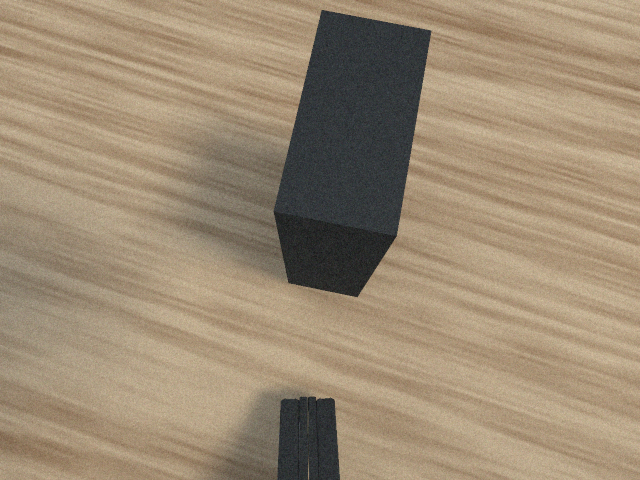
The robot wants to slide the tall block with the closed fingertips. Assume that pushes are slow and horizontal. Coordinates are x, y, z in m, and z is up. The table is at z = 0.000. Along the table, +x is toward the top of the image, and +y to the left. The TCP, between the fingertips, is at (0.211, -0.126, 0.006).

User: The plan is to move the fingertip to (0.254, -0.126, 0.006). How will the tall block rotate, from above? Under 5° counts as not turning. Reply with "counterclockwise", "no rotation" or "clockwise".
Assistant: clockwise

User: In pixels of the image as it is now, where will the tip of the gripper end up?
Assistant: (307, 251)
